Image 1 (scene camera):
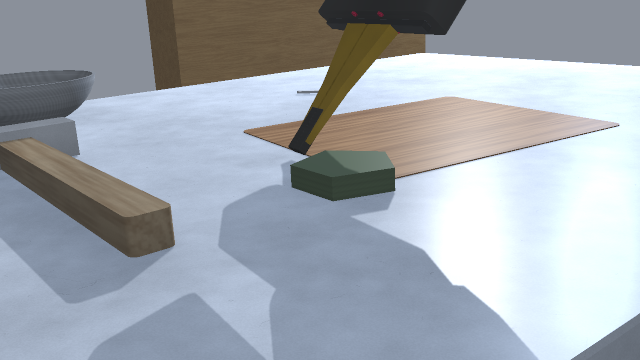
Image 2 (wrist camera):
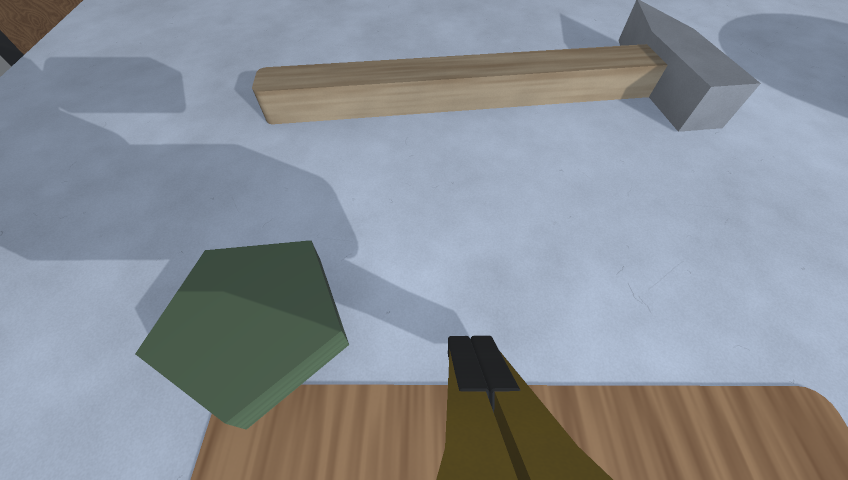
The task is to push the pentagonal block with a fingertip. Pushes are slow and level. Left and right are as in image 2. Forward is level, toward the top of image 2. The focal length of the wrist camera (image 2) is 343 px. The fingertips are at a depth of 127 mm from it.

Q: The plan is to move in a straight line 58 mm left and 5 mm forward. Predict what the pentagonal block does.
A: It slides along with almost no turn.

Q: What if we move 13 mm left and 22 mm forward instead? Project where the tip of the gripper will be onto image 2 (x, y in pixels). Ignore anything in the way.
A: (434, 291)

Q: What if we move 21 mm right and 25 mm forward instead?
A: (516, 285)

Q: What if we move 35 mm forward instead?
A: (463, 263)
